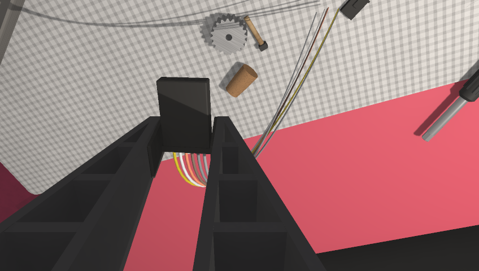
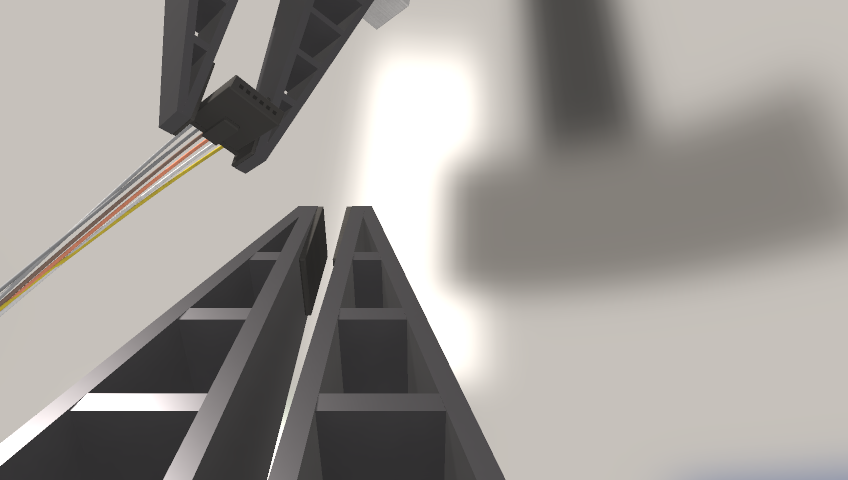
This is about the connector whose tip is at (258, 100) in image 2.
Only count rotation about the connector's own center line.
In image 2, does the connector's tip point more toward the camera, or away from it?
toward
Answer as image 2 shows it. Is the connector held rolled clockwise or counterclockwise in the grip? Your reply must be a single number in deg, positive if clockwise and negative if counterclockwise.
7
